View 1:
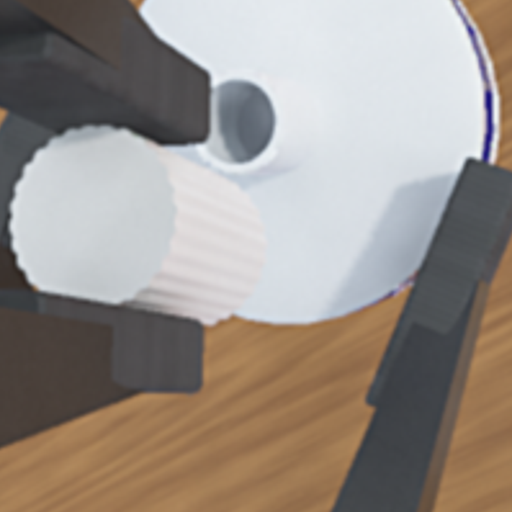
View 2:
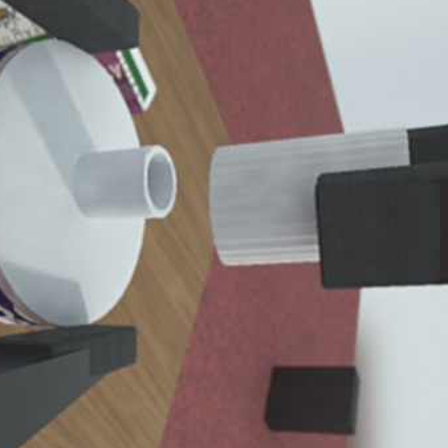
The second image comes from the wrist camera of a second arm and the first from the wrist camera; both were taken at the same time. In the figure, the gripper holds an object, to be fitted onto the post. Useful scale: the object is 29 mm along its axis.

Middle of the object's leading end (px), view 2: [223, 206]
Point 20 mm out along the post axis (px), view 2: [254, 175]
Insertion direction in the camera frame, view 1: [0.36, -0.18, 0.91]
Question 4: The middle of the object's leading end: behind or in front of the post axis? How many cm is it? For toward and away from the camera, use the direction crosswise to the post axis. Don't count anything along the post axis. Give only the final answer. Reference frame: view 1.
0.15 cm in front
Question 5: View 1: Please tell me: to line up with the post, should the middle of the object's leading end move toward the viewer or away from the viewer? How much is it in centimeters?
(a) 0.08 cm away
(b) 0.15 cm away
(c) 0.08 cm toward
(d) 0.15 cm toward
b
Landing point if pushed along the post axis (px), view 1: [248, 242]
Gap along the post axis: 2.00 cm
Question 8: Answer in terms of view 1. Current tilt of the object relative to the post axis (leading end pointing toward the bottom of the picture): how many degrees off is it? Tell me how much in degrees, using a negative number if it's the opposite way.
9.8
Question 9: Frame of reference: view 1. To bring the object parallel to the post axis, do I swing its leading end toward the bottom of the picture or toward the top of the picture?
Up
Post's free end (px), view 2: [160, 181]
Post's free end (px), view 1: [236, 122]
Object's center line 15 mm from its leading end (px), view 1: [145, 235]
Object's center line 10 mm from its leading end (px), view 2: [283, 202]
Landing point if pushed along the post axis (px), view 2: [122, 211]
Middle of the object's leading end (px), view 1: [193, 250]
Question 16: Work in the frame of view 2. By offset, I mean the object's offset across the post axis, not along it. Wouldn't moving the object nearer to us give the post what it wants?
No
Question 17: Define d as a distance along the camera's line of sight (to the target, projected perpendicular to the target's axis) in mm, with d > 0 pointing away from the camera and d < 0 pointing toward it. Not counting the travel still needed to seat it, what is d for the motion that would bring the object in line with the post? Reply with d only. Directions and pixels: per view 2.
16.0
